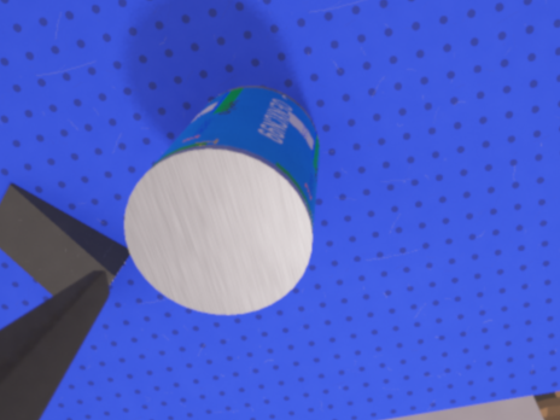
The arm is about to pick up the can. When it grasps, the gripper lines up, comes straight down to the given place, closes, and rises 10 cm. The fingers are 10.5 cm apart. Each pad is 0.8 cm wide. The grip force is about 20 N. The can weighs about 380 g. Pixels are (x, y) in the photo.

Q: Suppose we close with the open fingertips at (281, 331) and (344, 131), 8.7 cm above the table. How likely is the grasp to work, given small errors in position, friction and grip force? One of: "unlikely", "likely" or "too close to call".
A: unlikely
